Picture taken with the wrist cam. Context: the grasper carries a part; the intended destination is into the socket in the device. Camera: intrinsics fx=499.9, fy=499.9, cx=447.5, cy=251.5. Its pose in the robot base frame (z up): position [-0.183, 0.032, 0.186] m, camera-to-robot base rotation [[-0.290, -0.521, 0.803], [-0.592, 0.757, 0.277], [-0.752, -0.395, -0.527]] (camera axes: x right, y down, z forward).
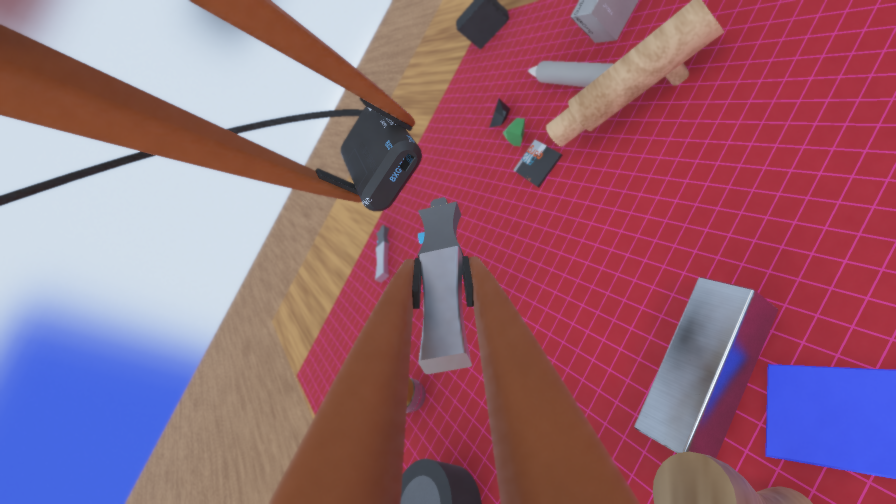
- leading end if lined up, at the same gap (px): (424, 188)
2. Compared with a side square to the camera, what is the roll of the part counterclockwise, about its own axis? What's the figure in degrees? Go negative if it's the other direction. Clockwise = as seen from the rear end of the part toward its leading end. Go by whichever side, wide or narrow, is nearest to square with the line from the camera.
+15
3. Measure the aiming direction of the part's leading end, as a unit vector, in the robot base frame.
[0.94, -0.34, -0.05]
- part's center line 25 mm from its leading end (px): (441, 256)
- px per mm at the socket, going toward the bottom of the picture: 2.7
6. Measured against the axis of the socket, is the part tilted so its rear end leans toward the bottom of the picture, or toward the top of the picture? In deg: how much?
11° down
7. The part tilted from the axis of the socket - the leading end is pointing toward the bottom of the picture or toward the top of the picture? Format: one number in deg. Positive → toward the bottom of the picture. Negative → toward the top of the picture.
-11
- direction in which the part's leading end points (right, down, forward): [-0.04, -0.72, 0.69]
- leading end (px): (439, 199)
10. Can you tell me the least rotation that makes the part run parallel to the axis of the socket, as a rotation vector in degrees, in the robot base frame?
[-1, -7, 20]
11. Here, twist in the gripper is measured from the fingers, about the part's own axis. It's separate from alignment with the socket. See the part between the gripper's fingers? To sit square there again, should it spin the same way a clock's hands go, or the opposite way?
It should spin the same way as a clock's hands, by 15°.
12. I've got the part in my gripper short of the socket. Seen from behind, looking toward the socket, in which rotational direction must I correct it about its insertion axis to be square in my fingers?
Clockwise
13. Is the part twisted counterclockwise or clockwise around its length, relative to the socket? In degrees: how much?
35° clockwise
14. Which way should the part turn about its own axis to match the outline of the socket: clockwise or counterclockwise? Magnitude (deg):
35° counterclockwise
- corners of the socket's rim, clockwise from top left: (408, 153), (414, 157), (405, 171), (399, 167)
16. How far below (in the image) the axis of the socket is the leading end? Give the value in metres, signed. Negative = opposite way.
+0.0050
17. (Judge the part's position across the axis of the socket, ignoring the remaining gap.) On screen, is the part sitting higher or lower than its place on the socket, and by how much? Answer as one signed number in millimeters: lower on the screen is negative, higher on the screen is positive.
-5.0 mm
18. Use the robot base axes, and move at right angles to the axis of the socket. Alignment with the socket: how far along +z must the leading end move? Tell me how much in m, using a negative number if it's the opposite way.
+0.0070
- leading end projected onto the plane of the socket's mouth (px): (421, 173)
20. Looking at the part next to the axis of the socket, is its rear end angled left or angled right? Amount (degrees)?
17° left
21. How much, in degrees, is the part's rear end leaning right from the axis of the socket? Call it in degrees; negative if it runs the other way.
-17
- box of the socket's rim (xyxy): [399, 153, 414, 171]
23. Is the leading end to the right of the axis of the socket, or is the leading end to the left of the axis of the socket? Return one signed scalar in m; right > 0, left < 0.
+0.0049
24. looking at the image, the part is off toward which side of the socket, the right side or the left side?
the right side
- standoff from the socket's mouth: 0.0197 m
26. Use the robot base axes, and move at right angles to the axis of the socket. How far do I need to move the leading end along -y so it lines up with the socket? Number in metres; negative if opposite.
+0.0008
